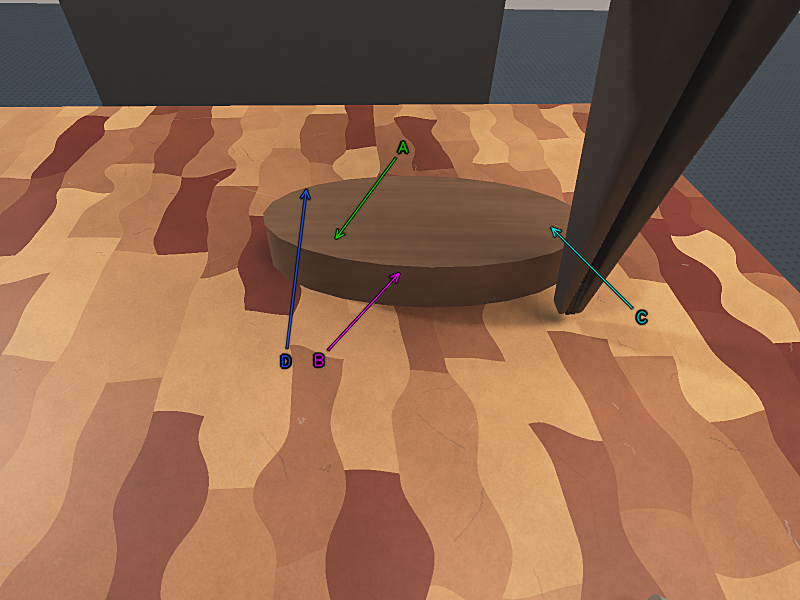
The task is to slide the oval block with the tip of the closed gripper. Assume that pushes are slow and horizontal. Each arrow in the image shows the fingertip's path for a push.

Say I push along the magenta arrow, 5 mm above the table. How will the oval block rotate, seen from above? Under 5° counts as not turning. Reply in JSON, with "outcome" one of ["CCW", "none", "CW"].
{"outcome": "none"}
